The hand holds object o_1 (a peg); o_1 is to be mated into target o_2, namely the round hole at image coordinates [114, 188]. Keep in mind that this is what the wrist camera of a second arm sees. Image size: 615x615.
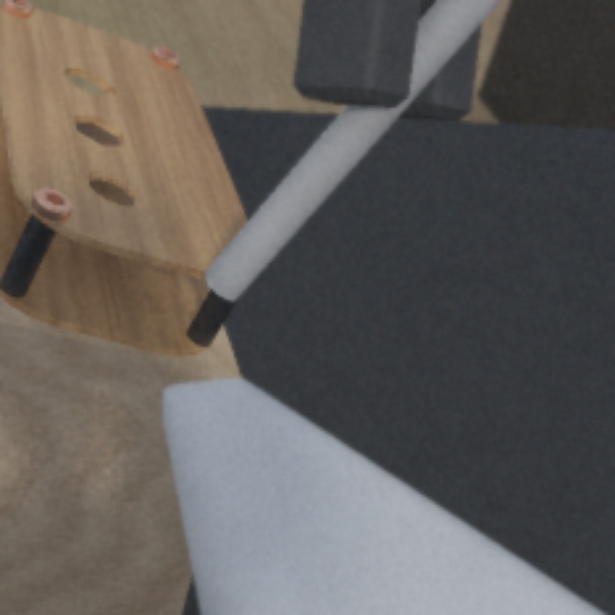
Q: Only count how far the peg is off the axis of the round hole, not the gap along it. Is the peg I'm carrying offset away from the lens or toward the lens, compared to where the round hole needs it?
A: It's offset toward the lens.
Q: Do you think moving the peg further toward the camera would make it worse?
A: Yes
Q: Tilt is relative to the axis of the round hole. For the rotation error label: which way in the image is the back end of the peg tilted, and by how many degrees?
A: Right, 10°
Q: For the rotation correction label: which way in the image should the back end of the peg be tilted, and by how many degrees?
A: Left, 10°
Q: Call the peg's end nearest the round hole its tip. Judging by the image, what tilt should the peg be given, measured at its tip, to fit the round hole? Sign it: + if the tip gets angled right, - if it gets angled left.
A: 10°
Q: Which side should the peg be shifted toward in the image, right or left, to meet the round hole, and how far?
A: Left, 23 mm
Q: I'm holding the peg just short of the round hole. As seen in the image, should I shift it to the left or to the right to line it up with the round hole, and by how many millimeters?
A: To the left, 23 mm
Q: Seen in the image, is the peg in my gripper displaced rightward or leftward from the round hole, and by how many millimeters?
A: Rightward, 23 mm
